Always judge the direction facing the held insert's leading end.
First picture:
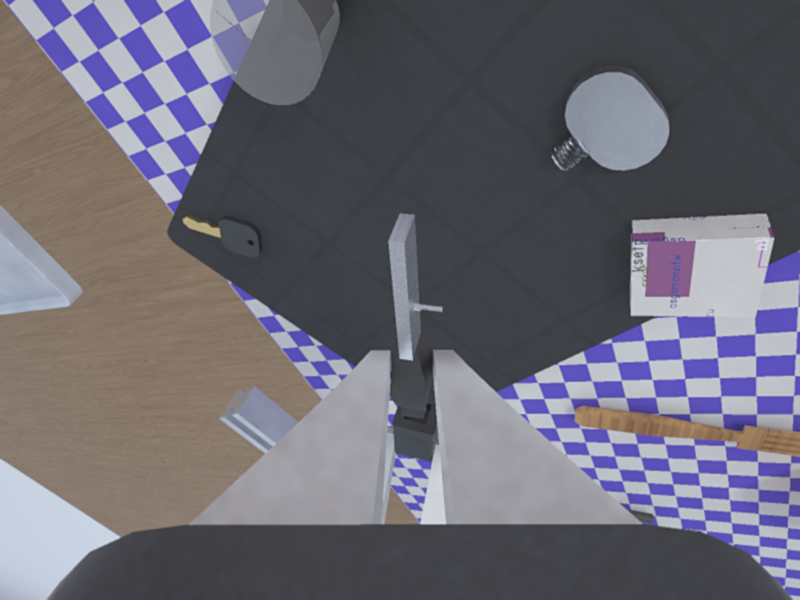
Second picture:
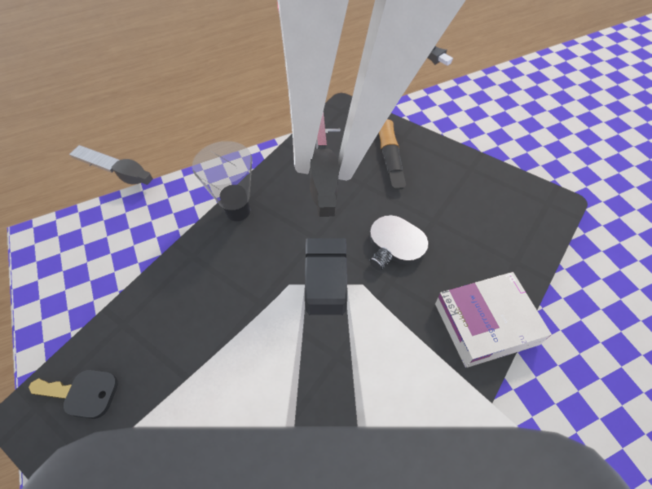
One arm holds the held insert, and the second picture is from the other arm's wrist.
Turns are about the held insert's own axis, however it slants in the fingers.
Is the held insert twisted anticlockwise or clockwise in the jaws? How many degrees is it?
13° anticlockwise
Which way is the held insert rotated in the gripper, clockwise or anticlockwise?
anticlockwise
